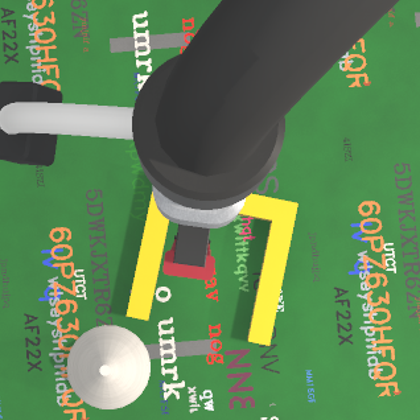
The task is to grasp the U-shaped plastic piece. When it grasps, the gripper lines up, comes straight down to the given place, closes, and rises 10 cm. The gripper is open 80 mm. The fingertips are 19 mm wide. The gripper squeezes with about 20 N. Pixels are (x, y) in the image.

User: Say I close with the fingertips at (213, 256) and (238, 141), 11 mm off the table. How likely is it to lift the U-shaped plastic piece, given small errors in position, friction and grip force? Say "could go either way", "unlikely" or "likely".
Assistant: likely
